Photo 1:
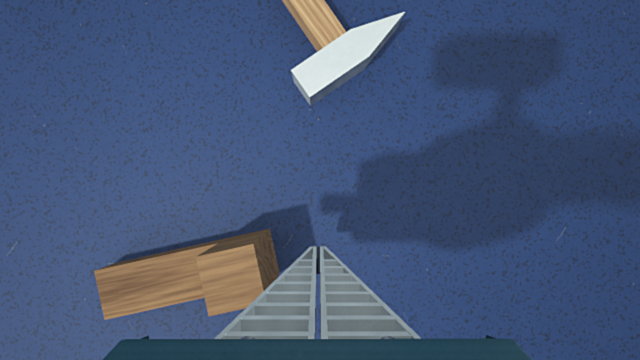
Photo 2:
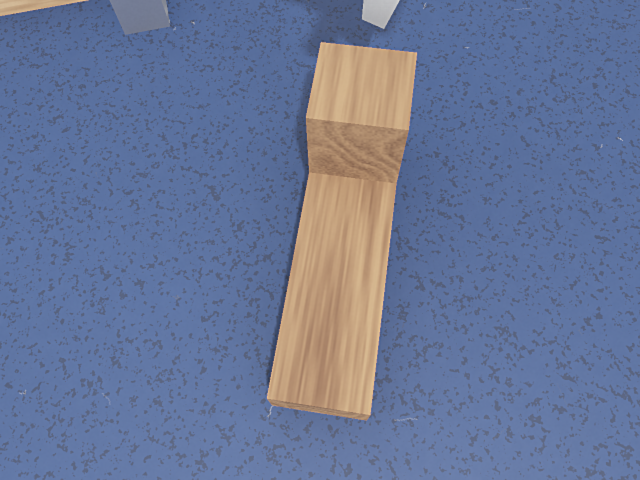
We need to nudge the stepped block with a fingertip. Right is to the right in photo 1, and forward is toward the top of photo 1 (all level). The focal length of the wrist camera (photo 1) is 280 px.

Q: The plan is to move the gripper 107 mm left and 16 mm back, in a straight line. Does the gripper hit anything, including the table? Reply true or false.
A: true

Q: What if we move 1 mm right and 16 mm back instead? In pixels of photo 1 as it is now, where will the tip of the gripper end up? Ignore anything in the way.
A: (319, 281)

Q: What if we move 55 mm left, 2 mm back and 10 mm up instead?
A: (216, 262)

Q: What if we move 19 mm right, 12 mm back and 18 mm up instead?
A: (356, 286)

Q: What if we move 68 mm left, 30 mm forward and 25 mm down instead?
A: (217, 198)
